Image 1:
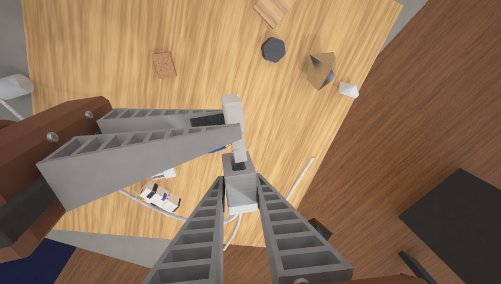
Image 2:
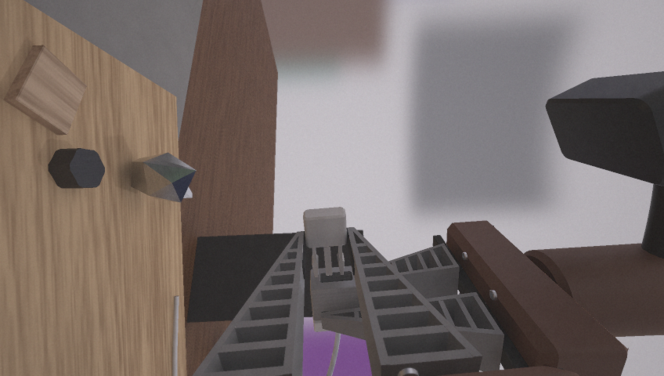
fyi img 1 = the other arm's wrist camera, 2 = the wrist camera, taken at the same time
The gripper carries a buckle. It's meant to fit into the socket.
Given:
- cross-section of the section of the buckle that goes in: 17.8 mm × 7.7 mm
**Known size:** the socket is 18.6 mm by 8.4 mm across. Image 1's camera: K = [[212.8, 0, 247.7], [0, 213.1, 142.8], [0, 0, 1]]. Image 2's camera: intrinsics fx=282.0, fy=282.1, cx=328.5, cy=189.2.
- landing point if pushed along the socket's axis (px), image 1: [239, 159]

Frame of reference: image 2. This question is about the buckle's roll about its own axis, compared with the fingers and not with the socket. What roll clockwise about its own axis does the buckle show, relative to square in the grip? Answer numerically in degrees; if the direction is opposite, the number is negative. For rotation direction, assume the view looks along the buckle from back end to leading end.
0
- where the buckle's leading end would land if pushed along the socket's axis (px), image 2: [329, 275]
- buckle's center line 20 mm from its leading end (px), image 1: [235, 127]
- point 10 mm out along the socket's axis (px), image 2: [335, 261]
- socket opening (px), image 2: [335, 276]

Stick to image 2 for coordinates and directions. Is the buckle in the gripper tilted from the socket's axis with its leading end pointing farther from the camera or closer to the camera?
farther

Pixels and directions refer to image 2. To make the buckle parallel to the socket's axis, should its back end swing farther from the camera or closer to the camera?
farther

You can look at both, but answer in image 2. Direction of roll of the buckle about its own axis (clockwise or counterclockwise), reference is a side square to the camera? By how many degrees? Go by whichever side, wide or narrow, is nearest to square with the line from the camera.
0°
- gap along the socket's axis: 2 mm
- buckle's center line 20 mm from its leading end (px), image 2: [326, 241]
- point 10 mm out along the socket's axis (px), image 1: [236, 148]

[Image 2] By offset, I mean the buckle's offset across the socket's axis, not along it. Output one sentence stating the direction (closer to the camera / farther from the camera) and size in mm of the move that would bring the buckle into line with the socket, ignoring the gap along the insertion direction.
Move it 2 mm closer to the camera.

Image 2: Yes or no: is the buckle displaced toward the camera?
No
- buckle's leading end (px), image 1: [239, 155]

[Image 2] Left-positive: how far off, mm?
4 mm

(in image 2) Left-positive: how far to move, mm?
-4 mm
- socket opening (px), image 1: [237, 162]
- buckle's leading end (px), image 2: [328, 271]

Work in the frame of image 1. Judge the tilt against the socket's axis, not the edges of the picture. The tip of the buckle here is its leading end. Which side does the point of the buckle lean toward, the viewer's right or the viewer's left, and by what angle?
The viewer's right, 4°

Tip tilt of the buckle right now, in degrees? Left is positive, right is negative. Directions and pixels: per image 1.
-4°
